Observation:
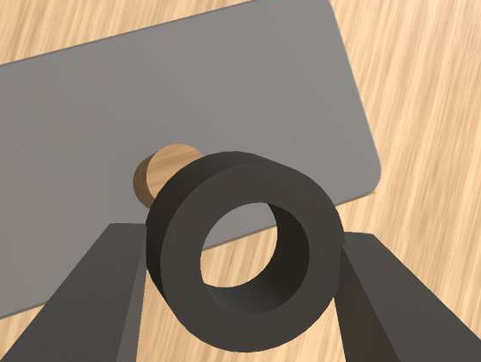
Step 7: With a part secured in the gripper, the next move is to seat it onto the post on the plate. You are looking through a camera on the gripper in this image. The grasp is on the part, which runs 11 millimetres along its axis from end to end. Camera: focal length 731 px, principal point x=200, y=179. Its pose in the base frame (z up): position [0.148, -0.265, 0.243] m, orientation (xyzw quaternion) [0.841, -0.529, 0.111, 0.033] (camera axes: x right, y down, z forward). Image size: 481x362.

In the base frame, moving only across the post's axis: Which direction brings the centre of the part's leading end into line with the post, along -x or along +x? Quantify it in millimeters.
+x, 10.2 mm
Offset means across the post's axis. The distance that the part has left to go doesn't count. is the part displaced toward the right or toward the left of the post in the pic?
toward the left
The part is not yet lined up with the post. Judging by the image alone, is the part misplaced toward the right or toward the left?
Toward the left
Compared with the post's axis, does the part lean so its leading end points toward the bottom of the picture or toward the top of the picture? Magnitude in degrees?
Up, 13 deg
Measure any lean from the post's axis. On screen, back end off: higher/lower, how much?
Lower, 13°
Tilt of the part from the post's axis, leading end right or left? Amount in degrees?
Left, 3 deg
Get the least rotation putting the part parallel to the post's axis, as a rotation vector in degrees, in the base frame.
[-8, 10, 0]
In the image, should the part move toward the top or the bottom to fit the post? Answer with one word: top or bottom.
top
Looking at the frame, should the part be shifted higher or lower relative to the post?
Higher
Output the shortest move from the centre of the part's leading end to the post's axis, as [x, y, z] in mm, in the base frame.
[10.2, 3.4, 0.0]
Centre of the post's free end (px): x=179, y=176
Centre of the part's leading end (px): x=228, y=237
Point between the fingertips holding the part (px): x=239, y=244
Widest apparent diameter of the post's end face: 66 px
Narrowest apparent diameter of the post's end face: 64 px
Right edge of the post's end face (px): x=211, y=177
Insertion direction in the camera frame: [-0.22, 0.06, 0.97]
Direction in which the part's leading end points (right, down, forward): [-0.26, -0.16, 0.95]
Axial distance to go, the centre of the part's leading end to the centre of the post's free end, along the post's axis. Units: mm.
Hard to tell from nearly end-on: probably 38 to 52 mm. A side view would settle it.
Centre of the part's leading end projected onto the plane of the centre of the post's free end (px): x=172, y=234
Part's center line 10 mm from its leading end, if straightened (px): x=251, y=238
